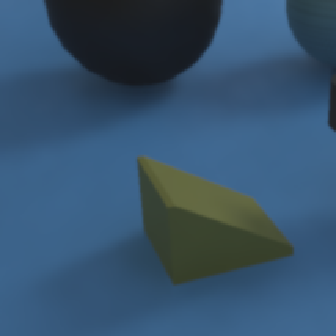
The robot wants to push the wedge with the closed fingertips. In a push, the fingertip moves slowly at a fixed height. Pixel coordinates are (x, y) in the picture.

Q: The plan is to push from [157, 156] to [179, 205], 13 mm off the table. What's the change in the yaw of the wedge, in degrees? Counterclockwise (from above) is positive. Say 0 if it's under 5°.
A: 23
